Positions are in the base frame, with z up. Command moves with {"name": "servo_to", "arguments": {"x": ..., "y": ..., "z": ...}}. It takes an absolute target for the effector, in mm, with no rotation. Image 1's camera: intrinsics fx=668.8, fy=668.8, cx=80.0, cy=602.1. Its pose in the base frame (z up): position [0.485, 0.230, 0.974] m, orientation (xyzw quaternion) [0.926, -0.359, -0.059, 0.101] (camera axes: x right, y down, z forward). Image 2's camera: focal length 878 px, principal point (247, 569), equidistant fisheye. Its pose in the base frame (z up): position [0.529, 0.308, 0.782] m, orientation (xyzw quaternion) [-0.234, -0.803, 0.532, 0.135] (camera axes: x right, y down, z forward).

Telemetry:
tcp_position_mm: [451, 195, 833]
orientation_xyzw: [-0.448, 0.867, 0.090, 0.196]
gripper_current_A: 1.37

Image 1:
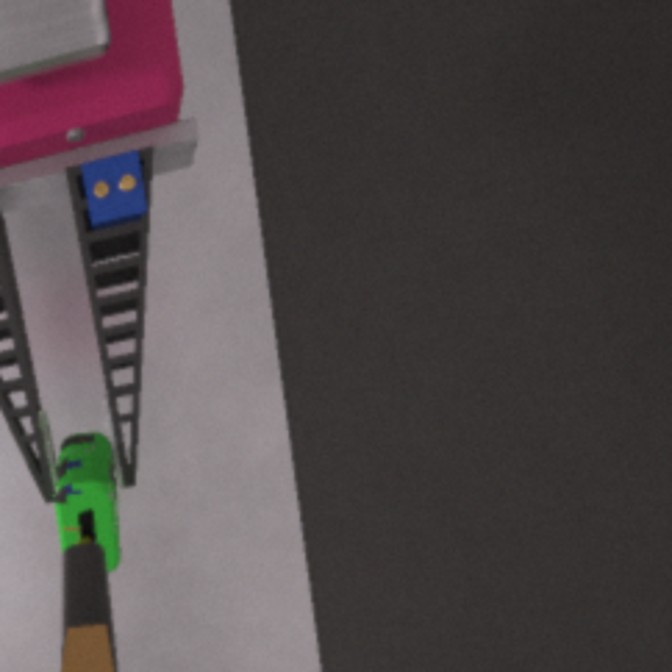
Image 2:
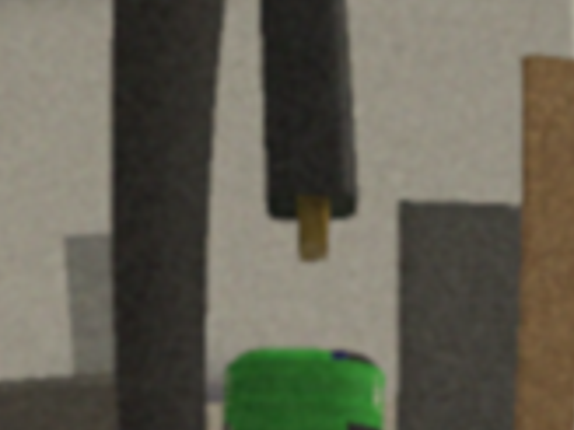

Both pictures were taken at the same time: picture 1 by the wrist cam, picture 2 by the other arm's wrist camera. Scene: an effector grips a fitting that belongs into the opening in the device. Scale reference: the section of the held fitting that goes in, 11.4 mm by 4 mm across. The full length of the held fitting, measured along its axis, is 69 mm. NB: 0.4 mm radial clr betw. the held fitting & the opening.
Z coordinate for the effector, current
833
